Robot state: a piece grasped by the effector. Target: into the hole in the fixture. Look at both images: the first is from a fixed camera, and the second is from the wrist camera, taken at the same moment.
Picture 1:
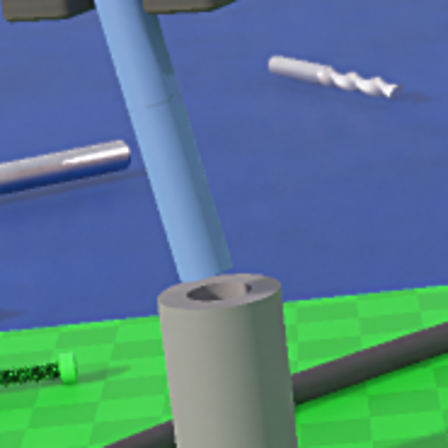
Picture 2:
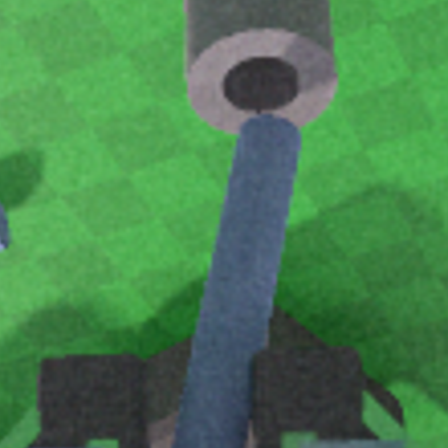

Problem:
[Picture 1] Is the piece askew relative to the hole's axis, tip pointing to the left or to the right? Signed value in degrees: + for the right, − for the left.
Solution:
10.0
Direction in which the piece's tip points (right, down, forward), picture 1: [0.29, 0.92, 0.26]
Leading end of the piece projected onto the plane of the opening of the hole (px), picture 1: [210, 301]
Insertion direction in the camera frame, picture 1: [0.12, 0.93, 0.35]
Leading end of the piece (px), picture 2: [270, 136]
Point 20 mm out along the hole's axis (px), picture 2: [272, 247]
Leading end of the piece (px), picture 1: [206, 273]
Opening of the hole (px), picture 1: [218, 291]
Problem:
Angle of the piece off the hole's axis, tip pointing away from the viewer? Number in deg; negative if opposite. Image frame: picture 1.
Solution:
-5.0
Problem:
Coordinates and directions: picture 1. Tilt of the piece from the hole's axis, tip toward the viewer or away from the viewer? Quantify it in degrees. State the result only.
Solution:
Toward, 5.0 degrees
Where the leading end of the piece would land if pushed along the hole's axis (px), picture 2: [268, 112]
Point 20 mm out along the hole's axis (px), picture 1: [198, 119]
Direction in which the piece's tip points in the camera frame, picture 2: [0.21, -0.79, 0.57]
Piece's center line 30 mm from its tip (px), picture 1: [127, 13]
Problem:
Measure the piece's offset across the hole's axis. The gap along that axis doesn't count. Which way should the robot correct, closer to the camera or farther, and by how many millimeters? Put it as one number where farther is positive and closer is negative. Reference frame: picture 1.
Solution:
+4 mm
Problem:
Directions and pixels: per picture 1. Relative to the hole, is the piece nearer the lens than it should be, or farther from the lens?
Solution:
Nearer
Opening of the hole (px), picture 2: [261, 85]
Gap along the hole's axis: 3 mm
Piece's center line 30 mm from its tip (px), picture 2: [219, 392]
